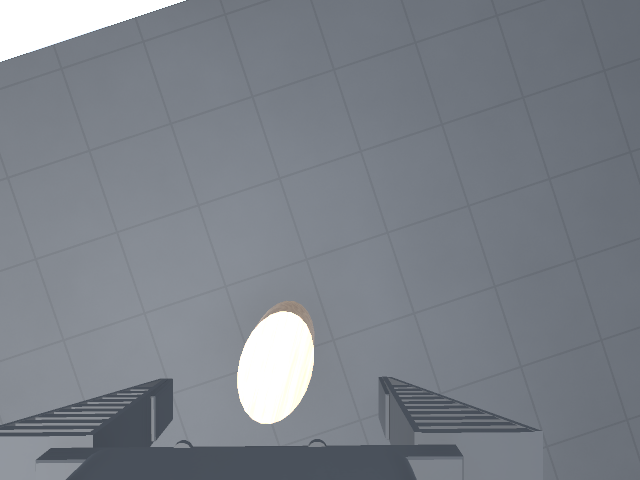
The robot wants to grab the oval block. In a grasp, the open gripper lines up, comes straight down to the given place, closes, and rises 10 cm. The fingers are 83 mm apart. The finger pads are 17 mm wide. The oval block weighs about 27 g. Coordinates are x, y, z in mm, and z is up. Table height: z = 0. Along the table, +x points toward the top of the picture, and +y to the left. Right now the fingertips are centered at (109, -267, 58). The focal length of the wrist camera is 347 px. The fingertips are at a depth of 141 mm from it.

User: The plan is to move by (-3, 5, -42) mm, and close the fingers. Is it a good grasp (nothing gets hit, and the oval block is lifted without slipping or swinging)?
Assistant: Yes

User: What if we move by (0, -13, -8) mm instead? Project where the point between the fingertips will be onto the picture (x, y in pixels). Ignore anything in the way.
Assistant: (309, 389)
